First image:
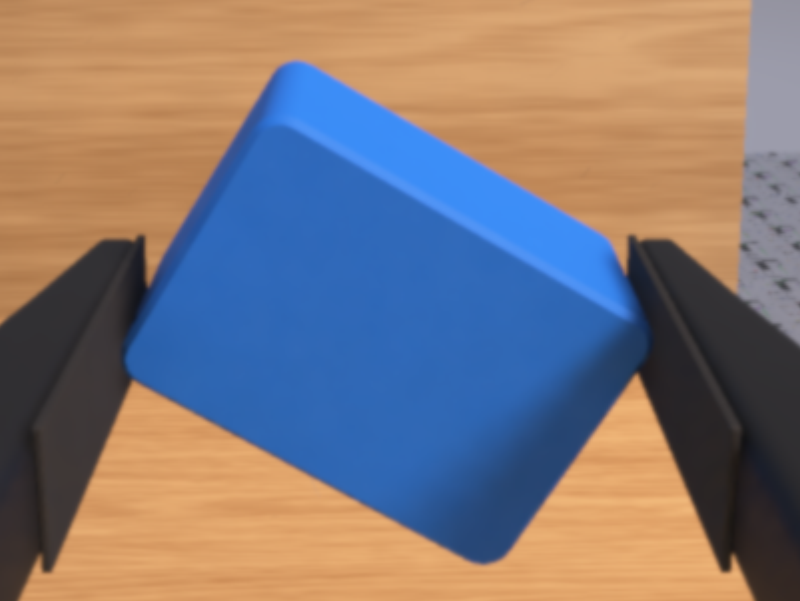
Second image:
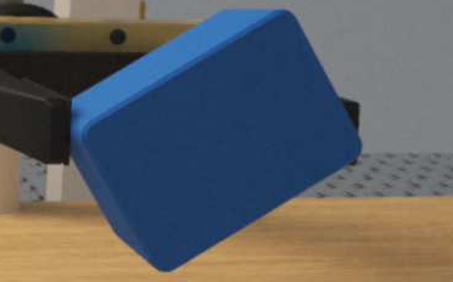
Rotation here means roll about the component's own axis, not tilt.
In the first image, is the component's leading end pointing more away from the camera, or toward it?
Away

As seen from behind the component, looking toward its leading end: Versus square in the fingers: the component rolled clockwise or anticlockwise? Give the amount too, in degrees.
31 deg clockwise
